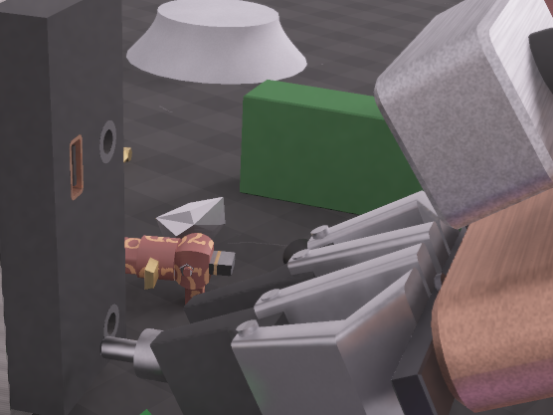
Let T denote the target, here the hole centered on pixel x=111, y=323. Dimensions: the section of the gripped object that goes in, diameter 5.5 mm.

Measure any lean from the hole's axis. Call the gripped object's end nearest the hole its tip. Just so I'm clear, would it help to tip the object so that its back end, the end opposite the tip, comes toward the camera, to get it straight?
No
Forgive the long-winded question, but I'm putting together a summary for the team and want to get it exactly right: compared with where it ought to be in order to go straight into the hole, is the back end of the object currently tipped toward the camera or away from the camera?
Toward
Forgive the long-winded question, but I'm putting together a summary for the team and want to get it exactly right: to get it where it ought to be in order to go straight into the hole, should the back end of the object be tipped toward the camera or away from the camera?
Away
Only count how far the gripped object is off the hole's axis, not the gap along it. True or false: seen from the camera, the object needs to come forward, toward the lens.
False
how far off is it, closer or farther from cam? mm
closer, 18.4 mm
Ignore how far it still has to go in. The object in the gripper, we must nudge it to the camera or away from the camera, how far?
Away from the camera, 18.4 mm.
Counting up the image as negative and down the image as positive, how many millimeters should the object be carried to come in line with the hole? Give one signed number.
-6.0 mm
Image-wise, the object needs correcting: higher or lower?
Higher
